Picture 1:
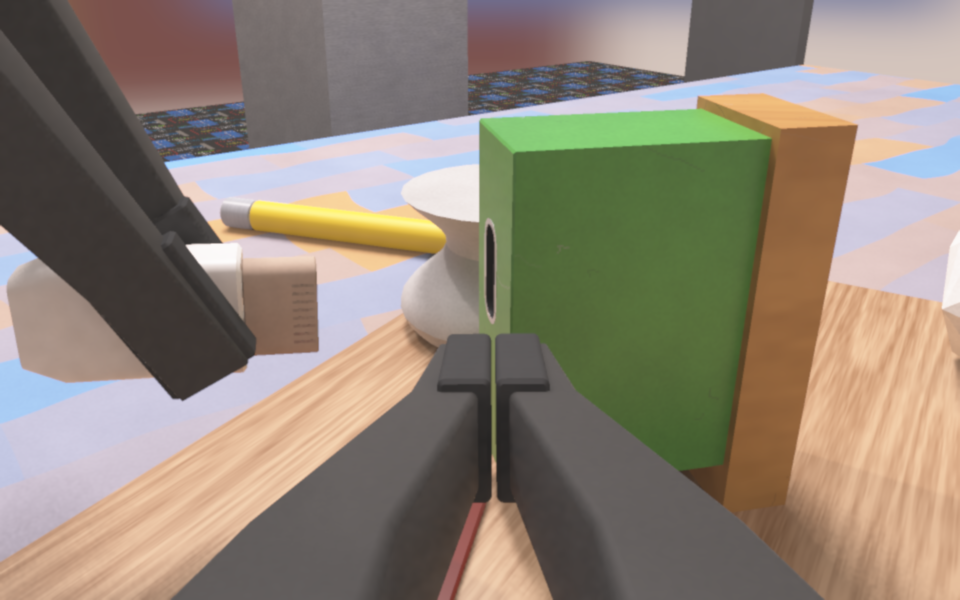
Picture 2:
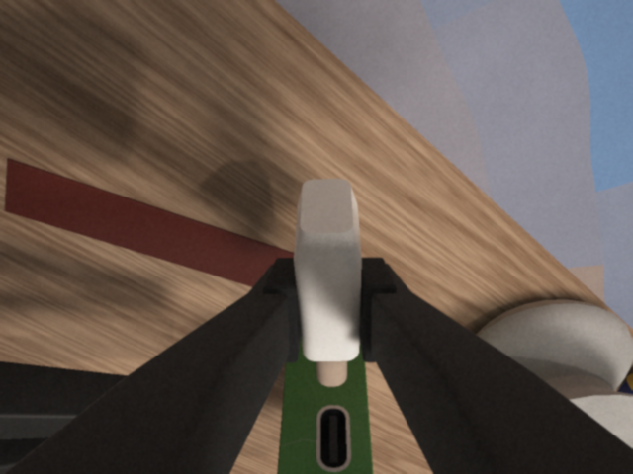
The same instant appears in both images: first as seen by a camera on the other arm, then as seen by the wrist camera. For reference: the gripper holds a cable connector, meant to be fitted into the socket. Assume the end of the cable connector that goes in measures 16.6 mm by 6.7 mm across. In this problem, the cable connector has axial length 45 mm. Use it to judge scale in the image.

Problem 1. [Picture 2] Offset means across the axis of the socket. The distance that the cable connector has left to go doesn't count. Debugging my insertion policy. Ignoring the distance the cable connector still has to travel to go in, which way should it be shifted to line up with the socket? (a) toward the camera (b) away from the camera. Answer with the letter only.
a
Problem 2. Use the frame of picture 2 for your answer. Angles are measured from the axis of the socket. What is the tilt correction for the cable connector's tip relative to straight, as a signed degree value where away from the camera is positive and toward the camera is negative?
-3°
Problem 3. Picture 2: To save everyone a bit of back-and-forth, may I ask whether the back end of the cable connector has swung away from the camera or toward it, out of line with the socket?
Toward
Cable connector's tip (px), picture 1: (317, 304)
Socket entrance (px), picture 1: (490, 271)
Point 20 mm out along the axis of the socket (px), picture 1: (373, 281)
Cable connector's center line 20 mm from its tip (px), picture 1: (190, 310)
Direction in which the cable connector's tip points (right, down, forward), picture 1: [0.97, -0.04, 0.23]
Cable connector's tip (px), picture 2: (331, 355)
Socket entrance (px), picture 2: (333, 436)
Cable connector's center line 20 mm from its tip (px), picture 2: (329, 298)
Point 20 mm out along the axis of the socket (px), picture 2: (333, 392)
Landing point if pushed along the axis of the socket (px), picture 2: (332, 425)
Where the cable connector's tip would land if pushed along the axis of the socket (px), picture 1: (490, 290)
